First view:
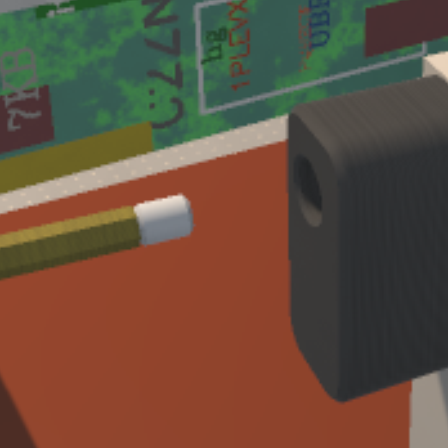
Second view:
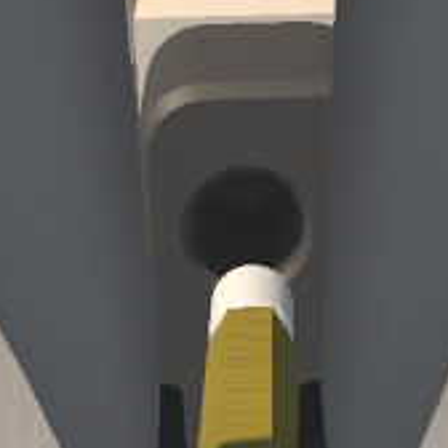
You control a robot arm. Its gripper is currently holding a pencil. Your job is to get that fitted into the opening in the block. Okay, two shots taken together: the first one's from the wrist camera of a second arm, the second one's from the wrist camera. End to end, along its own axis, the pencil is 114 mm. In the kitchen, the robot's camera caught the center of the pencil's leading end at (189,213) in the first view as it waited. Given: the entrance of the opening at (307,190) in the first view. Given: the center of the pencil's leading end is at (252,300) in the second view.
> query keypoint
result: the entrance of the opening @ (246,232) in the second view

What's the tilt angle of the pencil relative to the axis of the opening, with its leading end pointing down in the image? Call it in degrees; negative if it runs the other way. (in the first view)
1
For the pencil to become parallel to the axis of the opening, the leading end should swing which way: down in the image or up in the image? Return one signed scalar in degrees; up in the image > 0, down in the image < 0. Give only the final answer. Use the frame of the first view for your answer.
1
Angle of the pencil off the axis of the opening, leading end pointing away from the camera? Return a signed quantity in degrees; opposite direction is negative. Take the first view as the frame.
-2
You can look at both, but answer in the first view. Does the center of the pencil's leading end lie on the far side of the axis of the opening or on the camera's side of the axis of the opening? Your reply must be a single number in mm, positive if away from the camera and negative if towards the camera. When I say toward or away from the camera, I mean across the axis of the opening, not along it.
-1
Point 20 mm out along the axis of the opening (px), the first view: (222,211)
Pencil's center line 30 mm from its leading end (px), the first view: (45,247)
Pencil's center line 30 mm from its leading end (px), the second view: (248,423)
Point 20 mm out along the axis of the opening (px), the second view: (250,289)
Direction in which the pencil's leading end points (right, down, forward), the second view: [0.01, -0.54, 0.84]
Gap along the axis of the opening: 27 mm
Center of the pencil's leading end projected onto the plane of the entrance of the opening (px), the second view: (246,220)
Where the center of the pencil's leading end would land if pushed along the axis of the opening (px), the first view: (307,184)
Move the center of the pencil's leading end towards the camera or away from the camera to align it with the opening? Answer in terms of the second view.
Away
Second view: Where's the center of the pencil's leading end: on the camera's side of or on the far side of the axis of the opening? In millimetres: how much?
Camera's side, 1 mm
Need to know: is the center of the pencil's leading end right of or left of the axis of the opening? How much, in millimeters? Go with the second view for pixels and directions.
0 mm
